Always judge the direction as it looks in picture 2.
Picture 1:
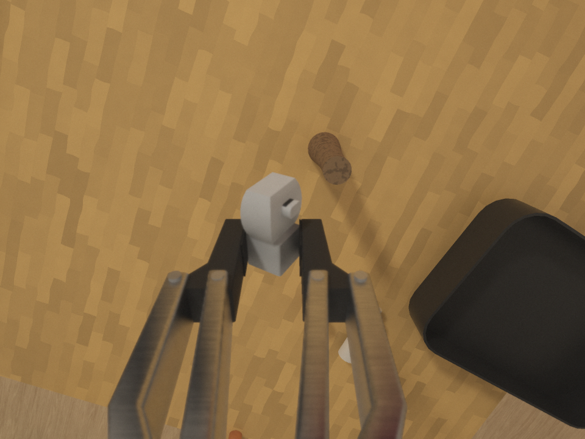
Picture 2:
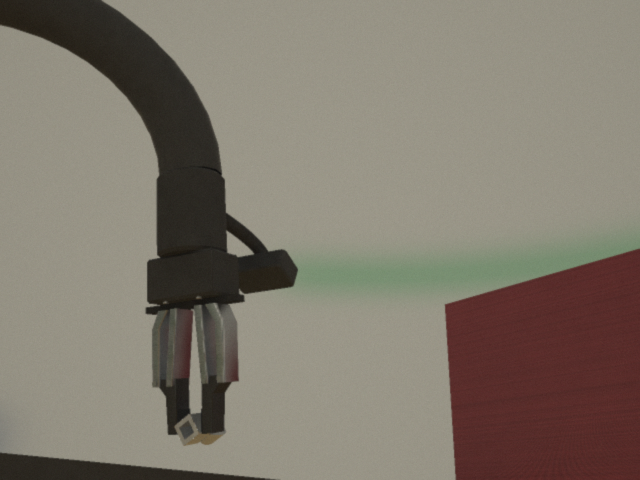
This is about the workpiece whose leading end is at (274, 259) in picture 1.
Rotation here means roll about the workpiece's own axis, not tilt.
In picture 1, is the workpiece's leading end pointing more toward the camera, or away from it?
away
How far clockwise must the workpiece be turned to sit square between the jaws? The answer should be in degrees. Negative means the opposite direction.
+30.4
